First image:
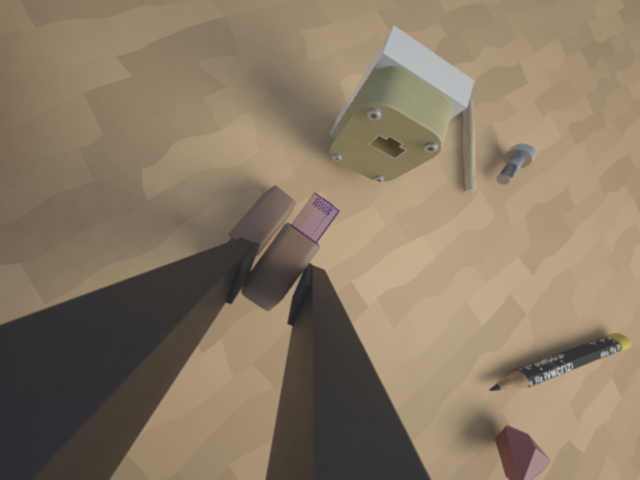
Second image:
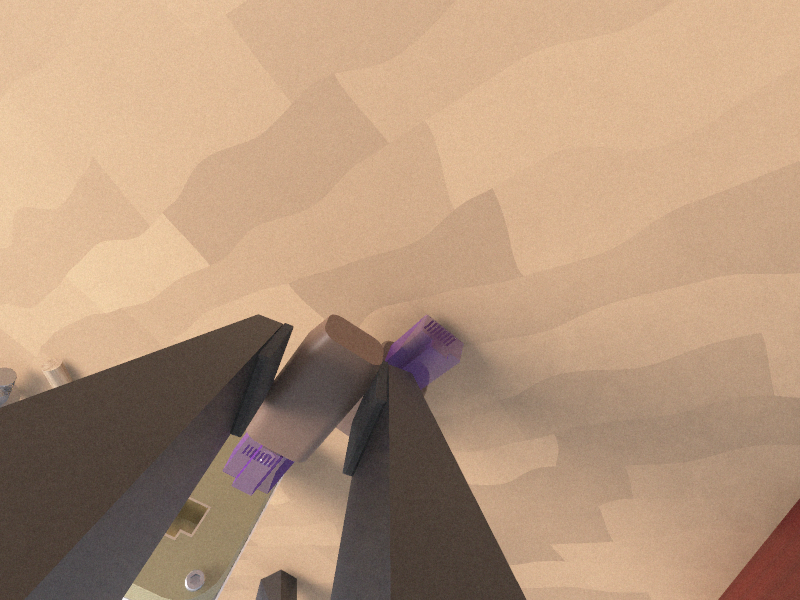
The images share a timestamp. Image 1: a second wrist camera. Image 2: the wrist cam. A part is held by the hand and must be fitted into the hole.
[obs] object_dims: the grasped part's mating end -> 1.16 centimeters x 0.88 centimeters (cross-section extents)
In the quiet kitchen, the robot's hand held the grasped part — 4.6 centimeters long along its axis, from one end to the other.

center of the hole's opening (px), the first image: (387, 147)
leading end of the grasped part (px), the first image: (326, 201)
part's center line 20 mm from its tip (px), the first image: (295, 244)
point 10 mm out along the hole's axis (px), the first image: (380, 168)
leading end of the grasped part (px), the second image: (249, 472)
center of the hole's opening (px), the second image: (179, 511)
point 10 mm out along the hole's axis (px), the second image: (180, 496)
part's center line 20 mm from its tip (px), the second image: (291, 419)
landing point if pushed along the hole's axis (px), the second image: (235, 521)
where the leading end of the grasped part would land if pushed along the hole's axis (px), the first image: (352, 134)
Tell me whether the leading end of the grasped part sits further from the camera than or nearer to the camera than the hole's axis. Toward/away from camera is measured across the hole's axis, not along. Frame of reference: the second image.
nearer
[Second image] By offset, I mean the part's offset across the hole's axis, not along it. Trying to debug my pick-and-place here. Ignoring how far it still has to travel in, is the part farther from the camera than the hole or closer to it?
Closer
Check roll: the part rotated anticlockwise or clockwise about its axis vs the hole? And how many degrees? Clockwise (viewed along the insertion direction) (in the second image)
6 deg anticlockwise
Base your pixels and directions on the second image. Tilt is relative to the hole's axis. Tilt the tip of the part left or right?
Right
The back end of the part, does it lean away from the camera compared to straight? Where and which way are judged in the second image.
Yes
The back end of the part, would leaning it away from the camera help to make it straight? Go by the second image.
No
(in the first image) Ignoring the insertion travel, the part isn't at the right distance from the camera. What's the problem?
It's too close to the camera.
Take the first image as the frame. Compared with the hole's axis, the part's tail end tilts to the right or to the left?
left
